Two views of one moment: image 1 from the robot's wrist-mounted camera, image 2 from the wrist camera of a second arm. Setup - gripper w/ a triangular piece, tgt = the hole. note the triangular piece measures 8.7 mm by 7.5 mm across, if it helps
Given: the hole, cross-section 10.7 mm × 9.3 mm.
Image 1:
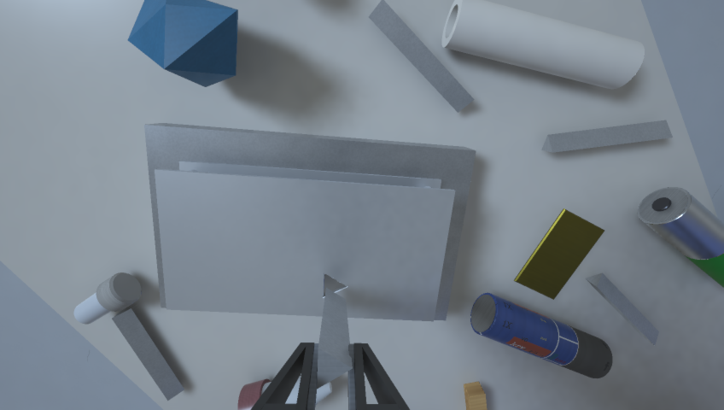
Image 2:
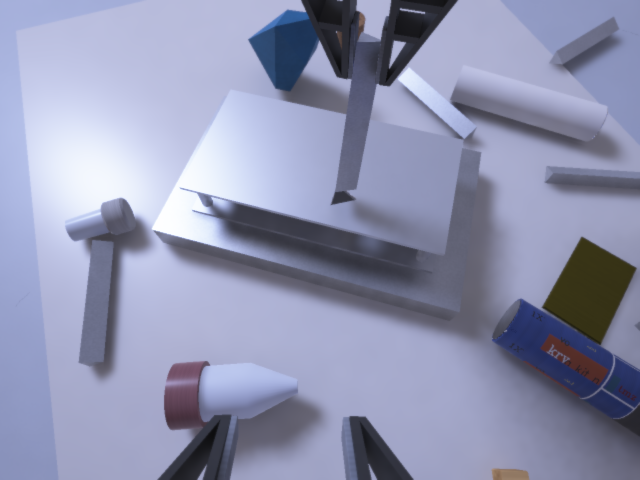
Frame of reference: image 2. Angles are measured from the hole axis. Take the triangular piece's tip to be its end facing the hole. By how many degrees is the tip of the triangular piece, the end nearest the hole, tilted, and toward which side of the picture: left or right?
3° to the left

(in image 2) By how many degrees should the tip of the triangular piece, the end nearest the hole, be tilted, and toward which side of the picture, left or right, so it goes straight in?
3° to the right

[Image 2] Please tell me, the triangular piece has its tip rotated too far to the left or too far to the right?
Too far to the left.

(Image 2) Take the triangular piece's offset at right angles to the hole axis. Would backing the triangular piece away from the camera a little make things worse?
No

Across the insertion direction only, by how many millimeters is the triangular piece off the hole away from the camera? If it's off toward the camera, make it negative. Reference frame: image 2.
-0.9 mm

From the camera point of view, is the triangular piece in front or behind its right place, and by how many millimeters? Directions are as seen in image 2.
In front, 0.9 mm

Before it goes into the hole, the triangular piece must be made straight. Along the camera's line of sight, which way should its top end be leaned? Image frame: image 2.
Toward the camera

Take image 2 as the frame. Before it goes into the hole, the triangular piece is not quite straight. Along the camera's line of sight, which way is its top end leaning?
Away from the camera
